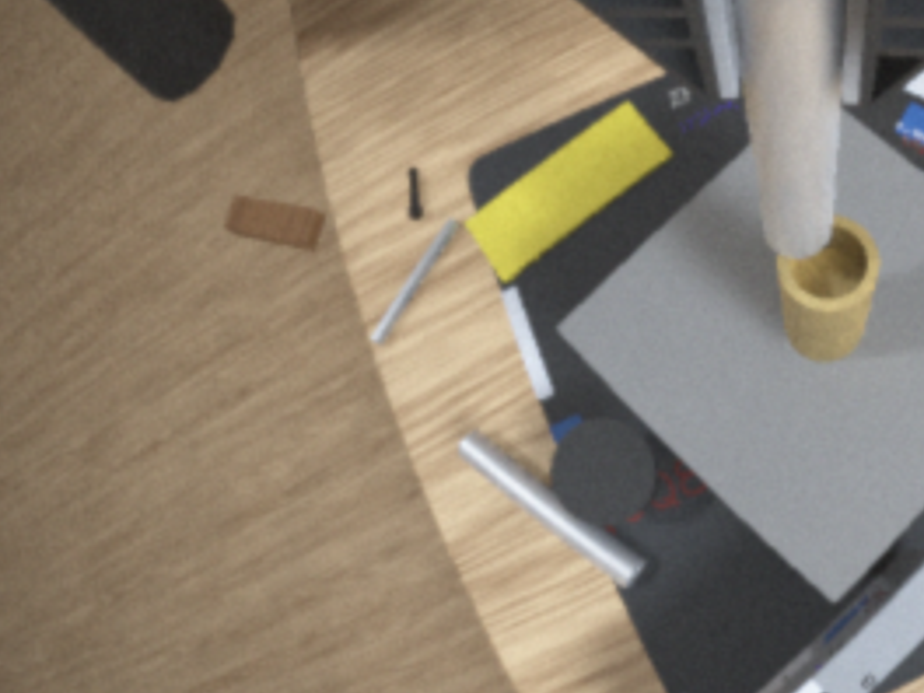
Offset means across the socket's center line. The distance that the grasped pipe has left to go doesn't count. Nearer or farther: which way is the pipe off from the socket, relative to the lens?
Farther
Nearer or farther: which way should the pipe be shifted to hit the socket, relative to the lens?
Nearer
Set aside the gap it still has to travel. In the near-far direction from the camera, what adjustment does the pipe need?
Move it nearer the camera.
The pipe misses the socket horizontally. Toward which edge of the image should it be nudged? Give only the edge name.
right
